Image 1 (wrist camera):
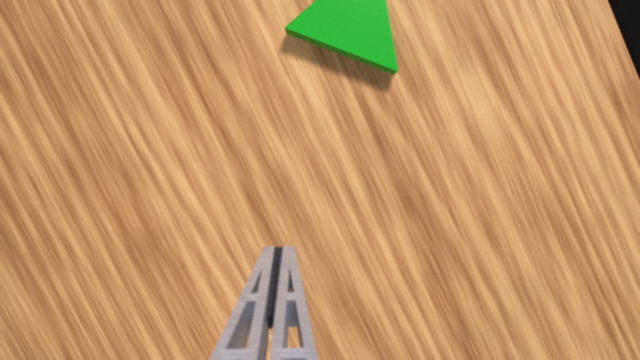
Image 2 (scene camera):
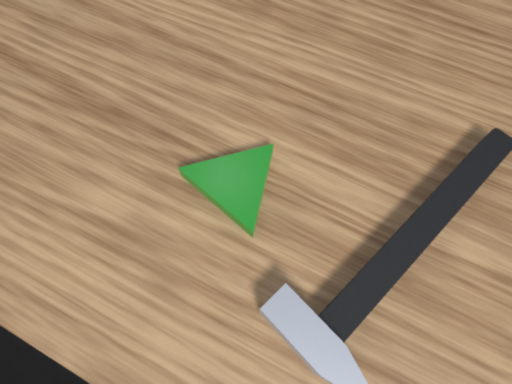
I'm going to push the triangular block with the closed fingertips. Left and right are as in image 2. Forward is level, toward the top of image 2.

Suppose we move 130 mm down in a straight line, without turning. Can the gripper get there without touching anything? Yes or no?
No
